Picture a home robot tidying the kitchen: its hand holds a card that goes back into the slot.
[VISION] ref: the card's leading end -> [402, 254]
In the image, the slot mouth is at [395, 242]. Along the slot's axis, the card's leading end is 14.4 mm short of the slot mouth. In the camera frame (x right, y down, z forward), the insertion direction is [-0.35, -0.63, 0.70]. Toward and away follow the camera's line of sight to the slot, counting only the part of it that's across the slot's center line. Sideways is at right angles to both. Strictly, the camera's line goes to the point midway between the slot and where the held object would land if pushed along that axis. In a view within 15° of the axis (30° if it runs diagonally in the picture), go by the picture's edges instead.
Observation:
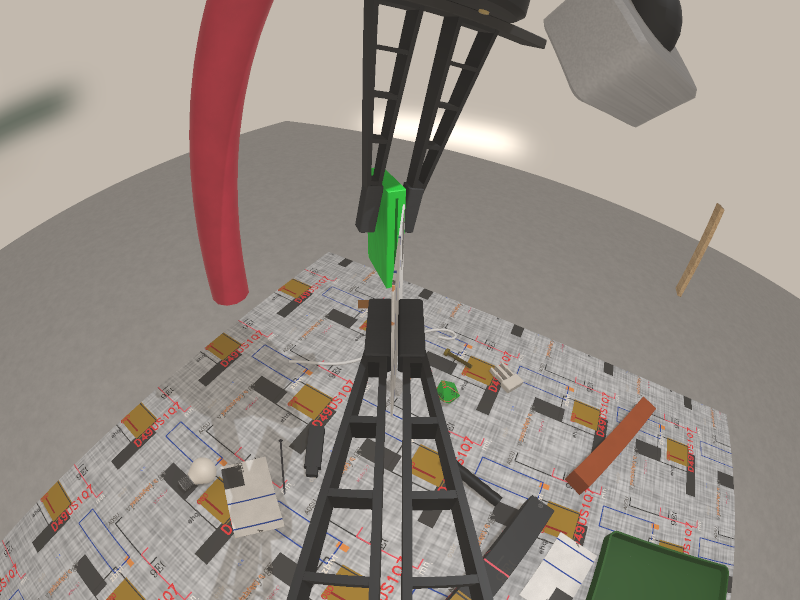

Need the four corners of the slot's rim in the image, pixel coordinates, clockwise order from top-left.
[395, 199], [398, 199], [395, 280], [393, 280]
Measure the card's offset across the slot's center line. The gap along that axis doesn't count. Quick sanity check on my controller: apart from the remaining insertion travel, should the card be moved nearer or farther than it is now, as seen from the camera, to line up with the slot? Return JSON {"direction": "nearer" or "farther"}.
{"direction": "farther"}
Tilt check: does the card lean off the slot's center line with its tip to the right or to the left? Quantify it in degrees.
15 degrees right
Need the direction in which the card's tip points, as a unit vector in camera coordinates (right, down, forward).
[0.06, -0.52, 0.85]
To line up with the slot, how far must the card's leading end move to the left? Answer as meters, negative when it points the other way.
-0.0004
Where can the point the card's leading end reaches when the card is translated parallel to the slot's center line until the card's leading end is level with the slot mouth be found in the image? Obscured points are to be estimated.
[393, 240]
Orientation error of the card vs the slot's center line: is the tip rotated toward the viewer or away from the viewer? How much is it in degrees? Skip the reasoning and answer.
22 degrees away
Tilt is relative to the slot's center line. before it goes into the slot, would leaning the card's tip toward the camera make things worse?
no
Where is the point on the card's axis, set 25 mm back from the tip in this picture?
[400, 275]
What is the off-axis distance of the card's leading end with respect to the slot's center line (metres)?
0.0025
